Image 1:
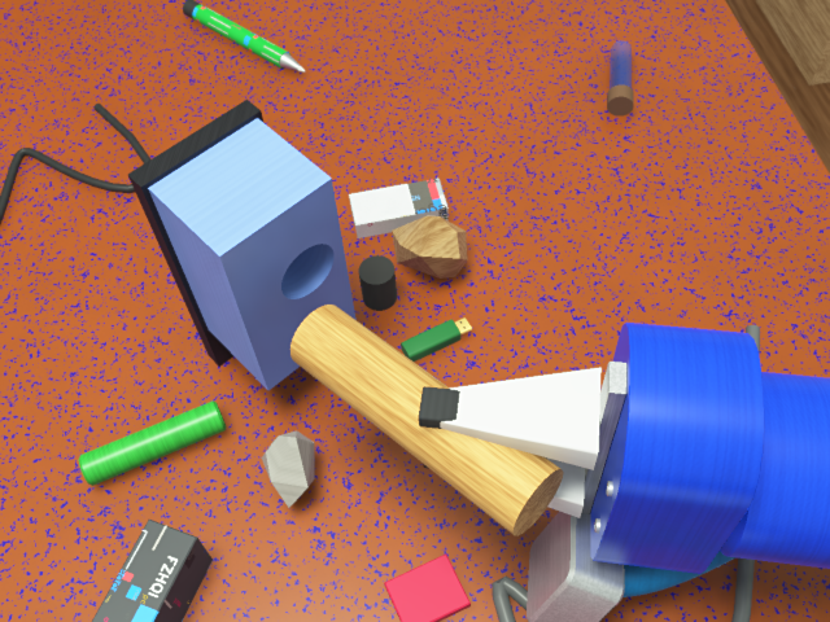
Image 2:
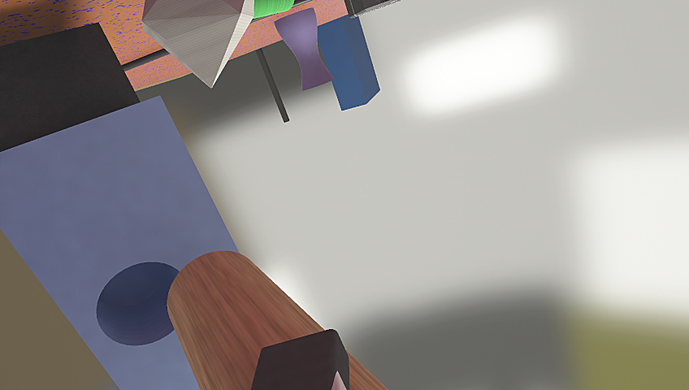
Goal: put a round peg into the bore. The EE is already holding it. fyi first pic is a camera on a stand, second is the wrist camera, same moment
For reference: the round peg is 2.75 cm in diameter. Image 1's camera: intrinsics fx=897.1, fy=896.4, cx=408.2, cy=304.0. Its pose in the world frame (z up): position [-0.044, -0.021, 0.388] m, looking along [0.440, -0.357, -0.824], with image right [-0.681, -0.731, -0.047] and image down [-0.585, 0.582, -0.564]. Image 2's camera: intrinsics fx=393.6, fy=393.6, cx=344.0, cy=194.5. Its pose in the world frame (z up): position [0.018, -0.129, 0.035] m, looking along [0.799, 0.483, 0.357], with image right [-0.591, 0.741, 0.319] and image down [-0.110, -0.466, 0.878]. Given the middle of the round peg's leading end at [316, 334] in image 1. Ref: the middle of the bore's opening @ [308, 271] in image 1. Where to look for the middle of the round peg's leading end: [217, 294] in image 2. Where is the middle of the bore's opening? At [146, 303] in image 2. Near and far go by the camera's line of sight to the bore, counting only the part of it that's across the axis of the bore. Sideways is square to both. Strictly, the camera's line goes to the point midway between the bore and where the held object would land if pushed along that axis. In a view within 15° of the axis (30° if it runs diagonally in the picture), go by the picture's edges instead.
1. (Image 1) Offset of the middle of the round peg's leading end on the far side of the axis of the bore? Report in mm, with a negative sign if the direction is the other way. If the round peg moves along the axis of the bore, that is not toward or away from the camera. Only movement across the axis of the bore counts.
-4.4
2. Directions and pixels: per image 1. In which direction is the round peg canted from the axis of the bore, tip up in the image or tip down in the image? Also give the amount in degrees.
down, 5.4°
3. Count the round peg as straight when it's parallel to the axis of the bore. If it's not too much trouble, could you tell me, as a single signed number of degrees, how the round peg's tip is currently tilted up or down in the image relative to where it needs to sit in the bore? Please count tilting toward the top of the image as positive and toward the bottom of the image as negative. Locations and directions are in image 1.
-5.4°
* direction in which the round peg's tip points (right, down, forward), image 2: [-0.55, -0.20, 0.81]
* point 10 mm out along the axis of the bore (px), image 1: [323, 285]
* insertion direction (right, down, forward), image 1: [-0.68, -0.59, 0.44]
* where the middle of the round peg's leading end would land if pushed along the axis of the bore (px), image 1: [276, 297]
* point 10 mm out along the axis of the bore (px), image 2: [152, 314]
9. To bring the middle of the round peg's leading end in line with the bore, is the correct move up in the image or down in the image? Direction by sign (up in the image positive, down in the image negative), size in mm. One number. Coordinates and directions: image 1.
16.4
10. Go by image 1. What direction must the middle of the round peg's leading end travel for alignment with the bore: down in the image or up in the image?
up
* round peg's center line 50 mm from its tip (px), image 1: [408, 404]
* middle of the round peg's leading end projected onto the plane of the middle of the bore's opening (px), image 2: [192, 272]
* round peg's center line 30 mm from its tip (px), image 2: [254, 347]
